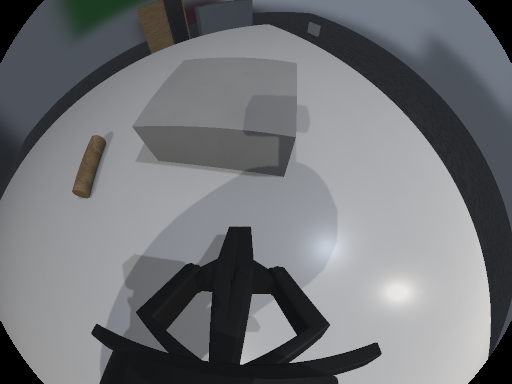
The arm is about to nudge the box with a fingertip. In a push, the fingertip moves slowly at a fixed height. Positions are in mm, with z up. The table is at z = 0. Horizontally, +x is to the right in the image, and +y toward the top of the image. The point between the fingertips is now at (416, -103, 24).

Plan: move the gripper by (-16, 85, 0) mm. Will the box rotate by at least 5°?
No.

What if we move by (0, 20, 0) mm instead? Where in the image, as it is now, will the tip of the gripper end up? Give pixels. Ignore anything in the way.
(241, 204)
